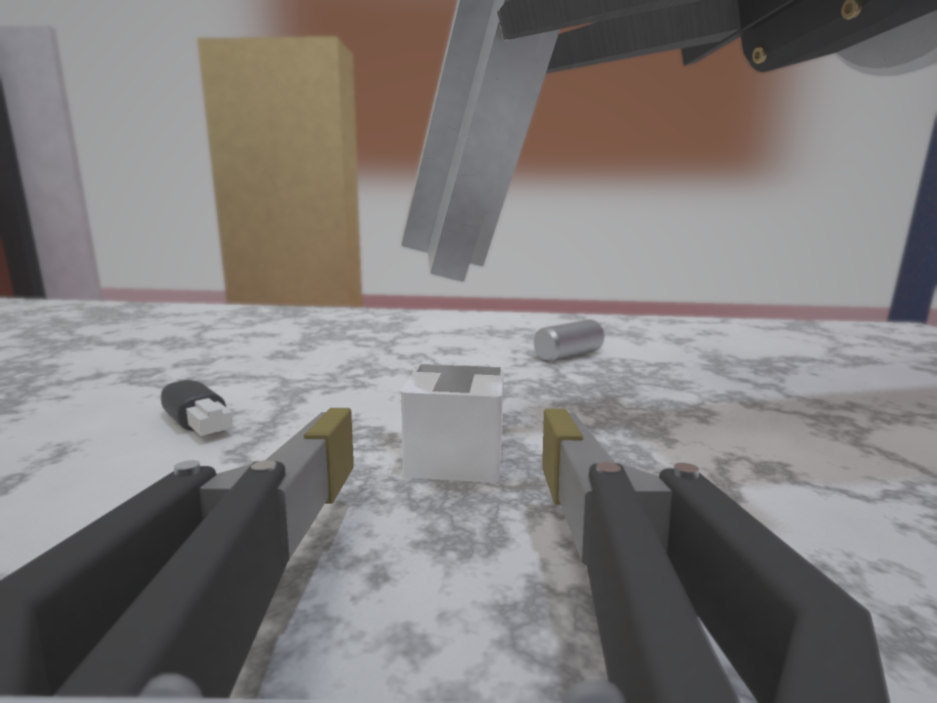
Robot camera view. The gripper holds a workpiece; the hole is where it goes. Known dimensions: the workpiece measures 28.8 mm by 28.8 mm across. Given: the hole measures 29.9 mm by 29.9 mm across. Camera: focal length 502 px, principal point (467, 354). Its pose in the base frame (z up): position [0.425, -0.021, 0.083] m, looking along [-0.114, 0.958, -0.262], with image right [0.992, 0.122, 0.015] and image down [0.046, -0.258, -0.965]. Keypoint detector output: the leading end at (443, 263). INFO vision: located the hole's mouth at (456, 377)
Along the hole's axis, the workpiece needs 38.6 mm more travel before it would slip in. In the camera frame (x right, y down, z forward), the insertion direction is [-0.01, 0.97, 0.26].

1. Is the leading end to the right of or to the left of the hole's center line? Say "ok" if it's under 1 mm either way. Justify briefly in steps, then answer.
Leading end at (443, 263), hole at (456, 377)
Gap along the axis ≈ 38.6 mm
Pushed straight in, it lands at (443, 375)
Its miss has a component of 12.6 px left
Scale that way ≈ 2.89 px/mm
Offset = 12.6 / 2.89 = 4.4 mm
So: Left
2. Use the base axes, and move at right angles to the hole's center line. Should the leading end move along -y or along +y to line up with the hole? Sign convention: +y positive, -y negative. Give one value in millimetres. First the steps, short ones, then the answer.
Move right ≈ 4.4 mm, along [0.99, 0.15, 0.00]
Move to the far side ≈ -3.0 mm, along [-0.15, 0.99, 0.00]
y: 4.4 × 0.15 + -3.0 × 0.99 = -2.3 mm
So: -2.3
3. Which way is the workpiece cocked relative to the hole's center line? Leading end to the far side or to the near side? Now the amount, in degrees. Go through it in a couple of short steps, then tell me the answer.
If it were straight, the workpiece would be seen about 85° from end-on
It's seen about 72° from end-on
Its rear end leans 85 - 72 = 13° to the near side, so its leading end points to the far side
So: Far side, 13°
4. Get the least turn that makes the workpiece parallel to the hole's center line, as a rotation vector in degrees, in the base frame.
[-10, -17, 0]
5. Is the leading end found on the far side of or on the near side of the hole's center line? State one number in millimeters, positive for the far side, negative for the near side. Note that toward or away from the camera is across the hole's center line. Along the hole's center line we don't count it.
3.0
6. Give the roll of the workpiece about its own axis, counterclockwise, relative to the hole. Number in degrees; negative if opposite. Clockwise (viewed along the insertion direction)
14
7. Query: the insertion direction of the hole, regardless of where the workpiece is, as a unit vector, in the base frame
[0.00, 0.00, -1.00]
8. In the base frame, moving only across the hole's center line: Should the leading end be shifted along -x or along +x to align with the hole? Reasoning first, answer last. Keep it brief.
Move right ≈ 4.4 mm, along [0.99, 0.15, 0.00]
Move to the far side ≈ -3.0 mm, along [-0.15, 0.99, 0.00]
x: 4.4 × 0.99 + -3.0 × -0.15 = 4.8 mm
So: +x
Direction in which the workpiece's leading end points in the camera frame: [-0.28, 0.85, 0.45]
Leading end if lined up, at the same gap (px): (457, 264)
